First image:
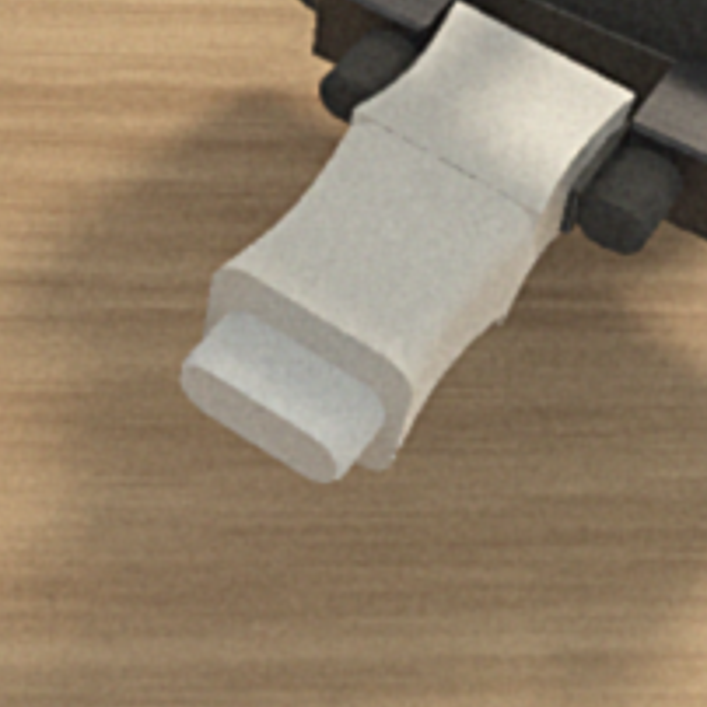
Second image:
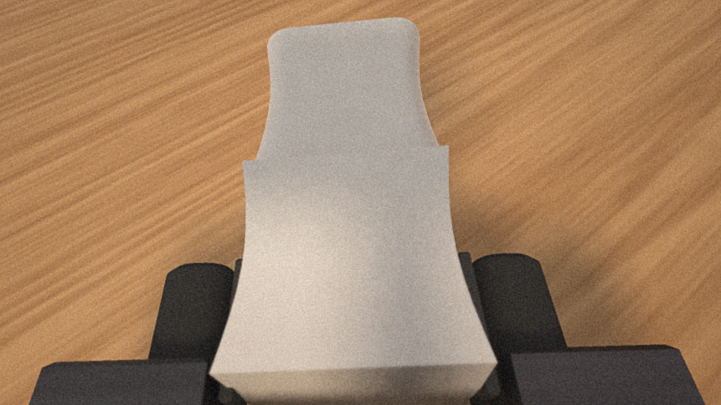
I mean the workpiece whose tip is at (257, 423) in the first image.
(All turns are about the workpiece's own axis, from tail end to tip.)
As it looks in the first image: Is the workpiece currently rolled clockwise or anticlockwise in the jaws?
Clockwise
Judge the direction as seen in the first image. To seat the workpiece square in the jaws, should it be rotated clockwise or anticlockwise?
Anticlockwise
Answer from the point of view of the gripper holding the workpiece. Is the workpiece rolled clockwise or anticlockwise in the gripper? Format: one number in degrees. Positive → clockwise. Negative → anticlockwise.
-4
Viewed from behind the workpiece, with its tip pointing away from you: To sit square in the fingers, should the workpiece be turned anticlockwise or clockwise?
Clockwise
